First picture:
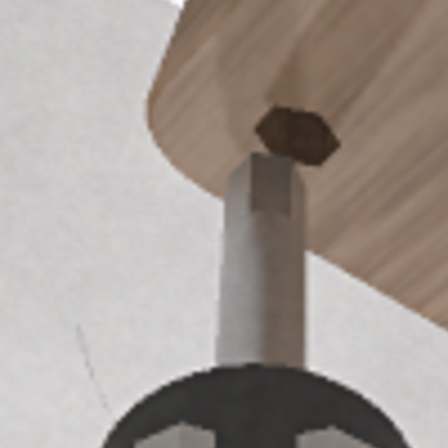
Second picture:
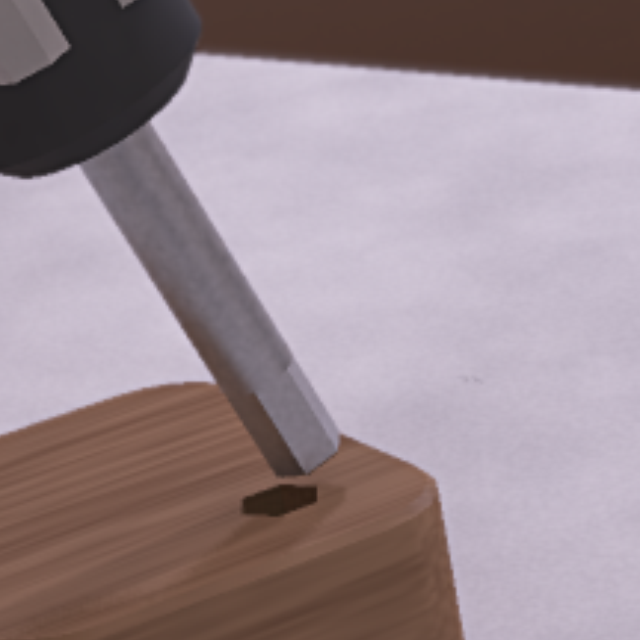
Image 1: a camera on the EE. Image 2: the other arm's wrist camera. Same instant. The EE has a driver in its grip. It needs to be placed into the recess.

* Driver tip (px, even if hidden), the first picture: (266, 181)
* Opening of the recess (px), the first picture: (296, 136)
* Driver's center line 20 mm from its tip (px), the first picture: (262, 318)
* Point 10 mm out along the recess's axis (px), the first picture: (270, 221)
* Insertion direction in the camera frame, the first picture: [0.24, -0.63, 0.74]
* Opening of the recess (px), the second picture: (279, 500)
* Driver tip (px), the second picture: (310, 457)
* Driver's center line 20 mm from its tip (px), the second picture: (202, 285)
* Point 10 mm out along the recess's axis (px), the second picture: (260, 399)
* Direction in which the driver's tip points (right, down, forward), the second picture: [0.47, 0.77, 0.43]
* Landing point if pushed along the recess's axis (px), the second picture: (316, 487)
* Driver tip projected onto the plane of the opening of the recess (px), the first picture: (274, 157)
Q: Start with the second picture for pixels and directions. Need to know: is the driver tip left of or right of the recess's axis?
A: Right
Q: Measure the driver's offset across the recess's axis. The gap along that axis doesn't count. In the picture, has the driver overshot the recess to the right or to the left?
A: It has overshot to the right.
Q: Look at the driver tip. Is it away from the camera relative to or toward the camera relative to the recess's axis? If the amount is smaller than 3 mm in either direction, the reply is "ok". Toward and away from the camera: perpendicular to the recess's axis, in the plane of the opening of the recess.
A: ok
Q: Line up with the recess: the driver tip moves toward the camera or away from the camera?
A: Toward
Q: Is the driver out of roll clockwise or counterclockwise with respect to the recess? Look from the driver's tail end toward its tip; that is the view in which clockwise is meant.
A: Clockwise
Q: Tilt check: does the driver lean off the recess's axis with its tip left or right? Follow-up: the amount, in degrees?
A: 19° right
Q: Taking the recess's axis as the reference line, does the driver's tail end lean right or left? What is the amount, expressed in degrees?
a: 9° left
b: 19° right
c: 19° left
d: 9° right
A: c
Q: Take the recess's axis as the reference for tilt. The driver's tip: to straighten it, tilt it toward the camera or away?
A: Toward, by 6°.
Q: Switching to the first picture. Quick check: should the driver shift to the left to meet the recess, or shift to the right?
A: It should shift to the right.
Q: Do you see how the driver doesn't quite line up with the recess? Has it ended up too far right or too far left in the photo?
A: It's ended up too far left.
